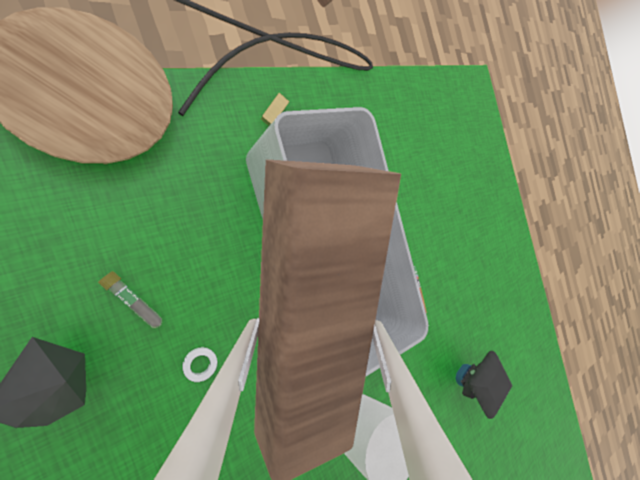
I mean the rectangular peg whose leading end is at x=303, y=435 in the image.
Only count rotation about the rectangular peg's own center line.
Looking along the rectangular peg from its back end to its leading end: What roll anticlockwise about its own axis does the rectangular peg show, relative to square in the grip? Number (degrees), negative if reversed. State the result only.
28
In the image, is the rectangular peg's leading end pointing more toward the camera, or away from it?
away
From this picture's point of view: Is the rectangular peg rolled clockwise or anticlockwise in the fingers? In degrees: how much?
anticlockwise, 28 degrees
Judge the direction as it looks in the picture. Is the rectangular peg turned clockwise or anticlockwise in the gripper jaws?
anticlockwise
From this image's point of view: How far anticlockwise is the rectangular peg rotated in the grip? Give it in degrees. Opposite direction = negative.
28
